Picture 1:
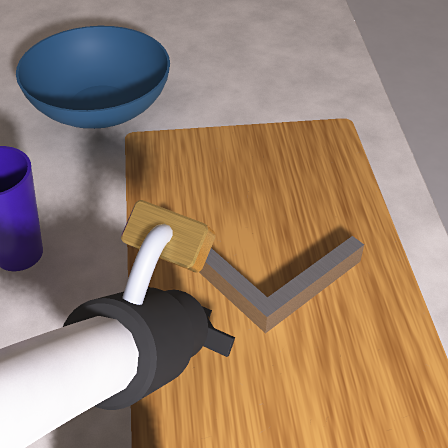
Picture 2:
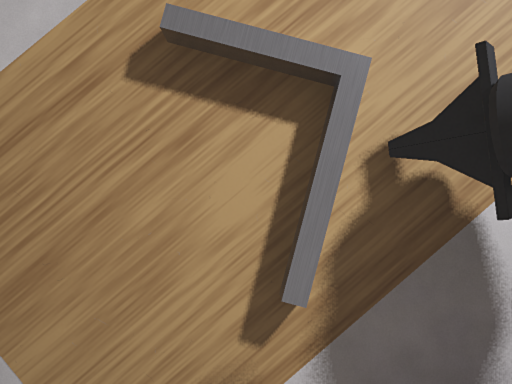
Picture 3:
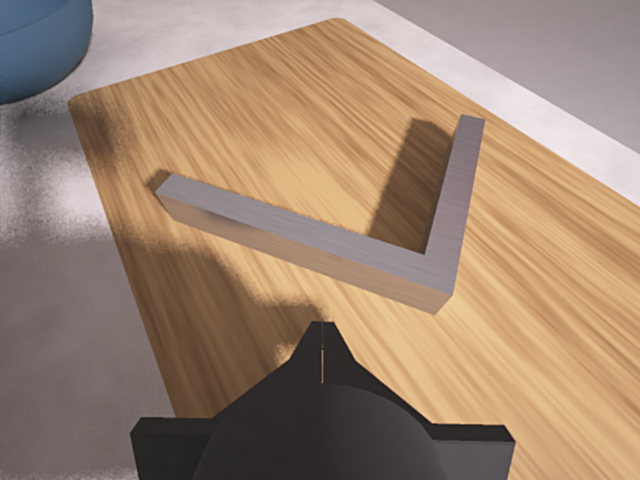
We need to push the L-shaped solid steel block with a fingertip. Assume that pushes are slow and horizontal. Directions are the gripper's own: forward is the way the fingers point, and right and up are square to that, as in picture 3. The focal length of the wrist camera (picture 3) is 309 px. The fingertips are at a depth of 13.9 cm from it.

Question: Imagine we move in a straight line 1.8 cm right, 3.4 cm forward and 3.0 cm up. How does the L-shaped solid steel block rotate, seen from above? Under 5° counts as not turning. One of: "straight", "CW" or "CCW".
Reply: straight
